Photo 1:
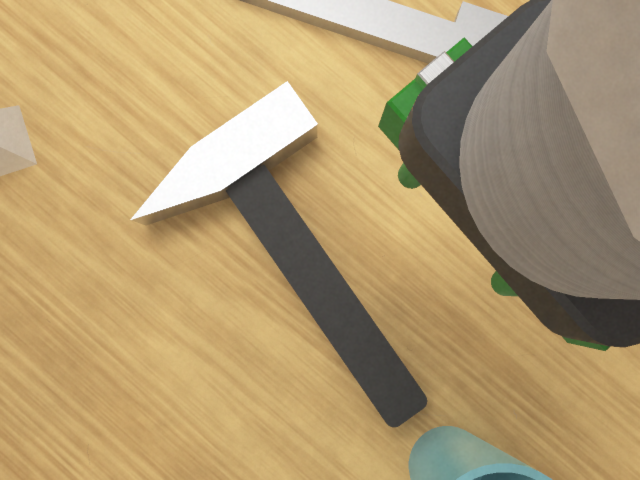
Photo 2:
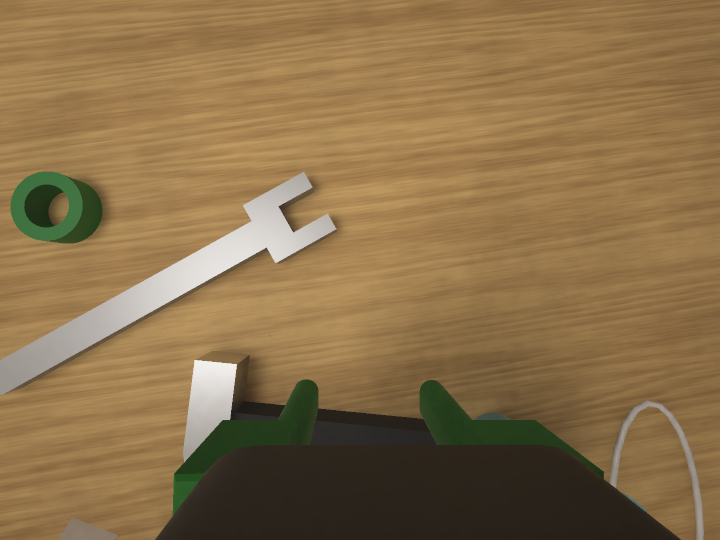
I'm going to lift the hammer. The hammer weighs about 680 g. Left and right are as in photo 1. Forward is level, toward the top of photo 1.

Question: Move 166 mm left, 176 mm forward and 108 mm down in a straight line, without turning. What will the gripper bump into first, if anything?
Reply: The wrench
